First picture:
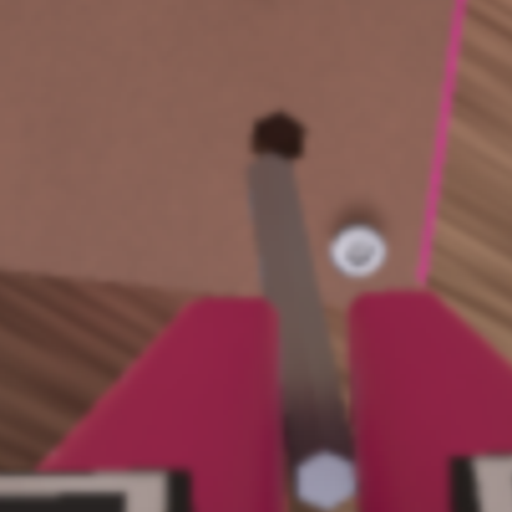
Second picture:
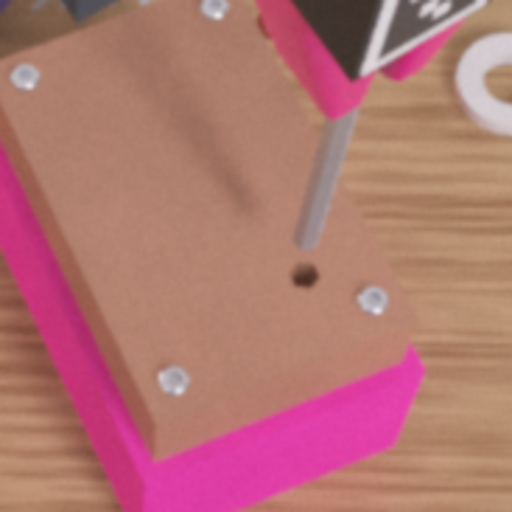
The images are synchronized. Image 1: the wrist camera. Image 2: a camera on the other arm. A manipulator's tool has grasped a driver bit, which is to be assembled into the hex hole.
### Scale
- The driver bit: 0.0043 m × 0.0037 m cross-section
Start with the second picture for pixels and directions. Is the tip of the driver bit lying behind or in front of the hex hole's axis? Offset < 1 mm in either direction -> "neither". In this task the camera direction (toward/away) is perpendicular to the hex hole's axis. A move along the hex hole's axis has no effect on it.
neither
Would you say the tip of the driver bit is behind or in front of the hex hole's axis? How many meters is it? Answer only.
In front, 0.0004 m
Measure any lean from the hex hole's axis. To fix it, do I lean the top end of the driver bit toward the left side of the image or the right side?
Left side
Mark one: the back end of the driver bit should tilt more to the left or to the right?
left
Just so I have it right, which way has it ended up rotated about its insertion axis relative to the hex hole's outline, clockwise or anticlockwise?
Anticlockwise
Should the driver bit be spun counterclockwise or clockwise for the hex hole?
Clockwise
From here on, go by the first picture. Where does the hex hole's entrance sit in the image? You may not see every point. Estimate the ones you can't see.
(278, 139)
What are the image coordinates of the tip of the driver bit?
(269, 176)
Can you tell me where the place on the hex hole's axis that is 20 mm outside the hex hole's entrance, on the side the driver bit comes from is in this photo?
(286, 219)
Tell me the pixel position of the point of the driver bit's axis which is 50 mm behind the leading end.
(322, 462)
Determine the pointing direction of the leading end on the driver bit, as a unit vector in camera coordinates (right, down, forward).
[-0.14, -0.15, 0.98]
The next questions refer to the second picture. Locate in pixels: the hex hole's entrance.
(304, 275)
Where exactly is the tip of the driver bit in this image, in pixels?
(305, 241)
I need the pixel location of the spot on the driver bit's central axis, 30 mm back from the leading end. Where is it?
(338, 124)
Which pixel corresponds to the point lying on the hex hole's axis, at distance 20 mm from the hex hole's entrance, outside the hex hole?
(319, 207)
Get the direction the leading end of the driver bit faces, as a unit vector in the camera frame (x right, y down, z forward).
[-0.04, 0.30, 0.95]
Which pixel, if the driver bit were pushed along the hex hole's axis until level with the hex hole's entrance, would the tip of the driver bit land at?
(297, 276)
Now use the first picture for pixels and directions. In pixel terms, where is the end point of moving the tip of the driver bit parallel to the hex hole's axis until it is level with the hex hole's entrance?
(266, 135)
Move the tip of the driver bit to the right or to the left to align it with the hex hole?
Right
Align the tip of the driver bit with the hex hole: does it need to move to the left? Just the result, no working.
No
